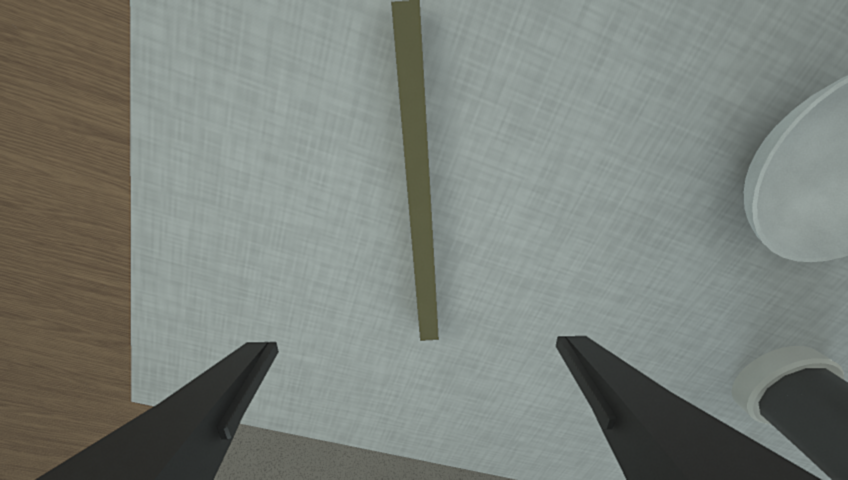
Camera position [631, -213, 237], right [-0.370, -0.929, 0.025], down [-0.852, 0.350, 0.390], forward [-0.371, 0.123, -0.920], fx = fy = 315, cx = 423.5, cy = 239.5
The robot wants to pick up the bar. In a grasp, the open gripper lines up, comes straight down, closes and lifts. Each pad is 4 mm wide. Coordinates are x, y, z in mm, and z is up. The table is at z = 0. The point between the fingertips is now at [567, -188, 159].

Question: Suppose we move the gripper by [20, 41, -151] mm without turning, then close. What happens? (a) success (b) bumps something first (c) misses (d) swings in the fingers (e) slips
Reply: b

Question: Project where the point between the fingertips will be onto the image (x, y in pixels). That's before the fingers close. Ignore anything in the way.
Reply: [355, 201]

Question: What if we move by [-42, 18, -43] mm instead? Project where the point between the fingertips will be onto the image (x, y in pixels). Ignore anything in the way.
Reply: [415, 356]

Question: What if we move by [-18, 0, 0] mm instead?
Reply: [438, 381]

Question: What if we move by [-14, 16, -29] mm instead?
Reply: [395, 331]
